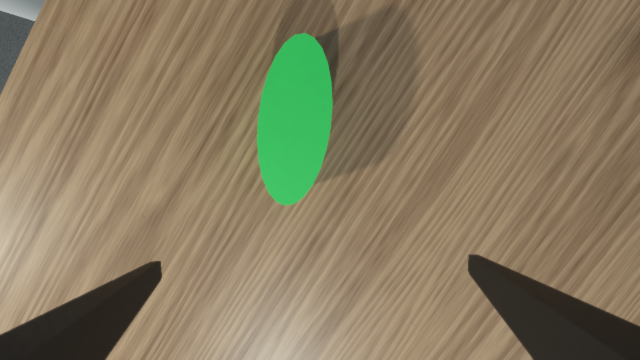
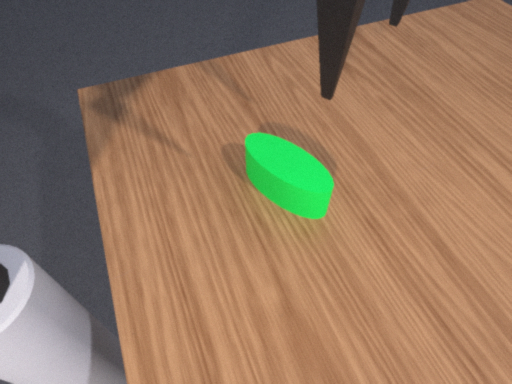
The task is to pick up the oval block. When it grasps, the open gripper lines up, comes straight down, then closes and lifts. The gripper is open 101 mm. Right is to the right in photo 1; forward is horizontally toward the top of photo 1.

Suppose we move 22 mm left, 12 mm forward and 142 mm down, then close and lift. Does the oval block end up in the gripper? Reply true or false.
true
